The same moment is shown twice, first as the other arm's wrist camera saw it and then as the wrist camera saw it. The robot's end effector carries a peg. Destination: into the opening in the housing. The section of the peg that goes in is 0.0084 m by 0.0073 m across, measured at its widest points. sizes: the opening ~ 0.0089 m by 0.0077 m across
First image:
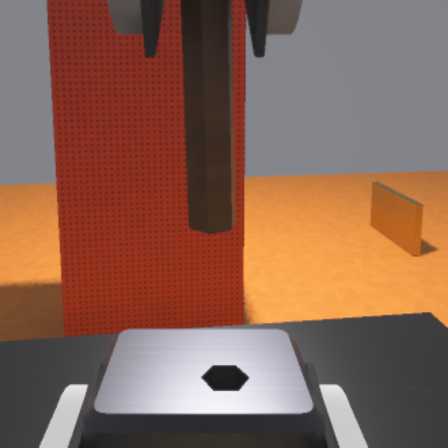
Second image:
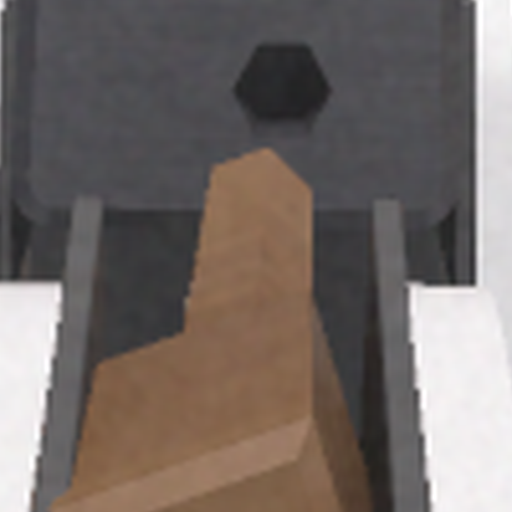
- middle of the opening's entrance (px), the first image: (225,377)
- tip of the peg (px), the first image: (212,226)
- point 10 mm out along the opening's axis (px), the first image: (225,324)
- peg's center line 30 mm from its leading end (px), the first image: (207,44)
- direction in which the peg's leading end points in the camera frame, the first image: [0.03, 0.98, 0.17]
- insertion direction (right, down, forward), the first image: [0.00, 1.00, 0.08]
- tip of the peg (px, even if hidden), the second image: (255,205)
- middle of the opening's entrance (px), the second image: (282,90)
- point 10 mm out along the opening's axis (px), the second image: (284,107)
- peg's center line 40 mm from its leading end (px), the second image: (235,455)
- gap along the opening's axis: 28.9 mm
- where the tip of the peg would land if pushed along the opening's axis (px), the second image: (254,138)
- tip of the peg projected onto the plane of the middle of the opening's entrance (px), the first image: (212,391)

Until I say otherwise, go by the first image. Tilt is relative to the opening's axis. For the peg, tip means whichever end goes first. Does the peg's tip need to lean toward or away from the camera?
It needs to lean toward the camera.

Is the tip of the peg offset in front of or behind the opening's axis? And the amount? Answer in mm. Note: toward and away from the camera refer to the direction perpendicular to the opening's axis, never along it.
in front, 4.0 mm

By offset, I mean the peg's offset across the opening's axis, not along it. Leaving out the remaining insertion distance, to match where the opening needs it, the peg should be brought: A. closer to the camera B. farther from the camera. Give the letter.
B

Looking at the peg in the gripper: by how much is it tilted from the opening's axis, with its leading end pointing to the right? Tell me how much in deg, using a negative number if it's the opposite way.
1

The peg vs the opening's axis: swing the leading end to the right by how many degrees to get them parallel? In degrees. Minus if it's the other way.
-1

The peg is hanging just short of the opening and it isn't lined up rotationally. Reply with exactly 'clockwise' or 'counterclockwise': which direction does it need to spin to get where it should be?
clockwise

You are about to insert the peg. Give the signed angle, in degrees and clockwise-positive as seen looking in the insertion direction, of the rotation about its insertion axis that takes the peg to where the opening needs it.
+19°

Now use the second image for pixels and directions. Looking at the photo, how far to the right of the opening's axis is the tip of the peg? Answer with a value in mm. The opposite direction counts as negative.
-2.5

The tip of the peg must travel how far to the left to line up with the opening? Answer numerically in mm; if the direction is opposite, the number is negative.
-2.5
